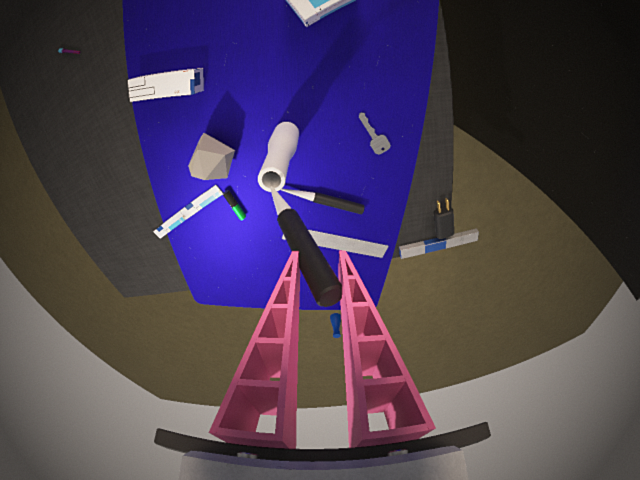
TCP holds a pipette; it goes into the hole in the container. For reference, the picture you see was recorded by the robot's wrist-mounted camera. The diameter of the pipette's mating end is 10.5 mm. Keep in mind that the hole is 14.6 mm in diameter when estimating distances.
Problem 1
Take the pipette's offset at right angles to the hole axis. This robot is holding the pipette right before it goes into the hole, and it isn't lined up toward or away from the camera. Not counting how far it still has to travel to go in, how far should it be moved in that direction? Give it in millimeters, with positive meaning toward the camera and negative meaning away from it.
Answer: +4 mm
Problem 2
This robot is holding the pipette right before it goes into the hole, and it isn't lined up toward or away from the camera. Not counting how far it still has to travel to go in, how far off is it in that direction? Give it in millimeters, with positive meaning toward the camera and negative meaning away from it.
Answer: -4 mm
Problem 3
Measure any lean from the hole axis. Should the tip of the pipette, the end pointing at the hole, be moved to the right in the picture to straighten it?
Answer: Yes
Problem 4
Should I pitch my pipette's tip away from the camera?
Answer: No.
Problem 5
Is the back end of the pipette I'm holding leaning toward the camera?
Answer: Yes.
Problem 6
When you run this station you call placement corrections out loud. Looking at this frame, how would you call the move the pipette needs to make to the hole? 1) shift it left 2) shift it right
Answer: 1
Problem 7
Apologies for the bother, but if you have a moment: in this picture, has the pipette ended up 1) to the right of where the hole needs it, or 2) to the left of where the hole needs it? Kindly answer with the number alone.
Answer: 1
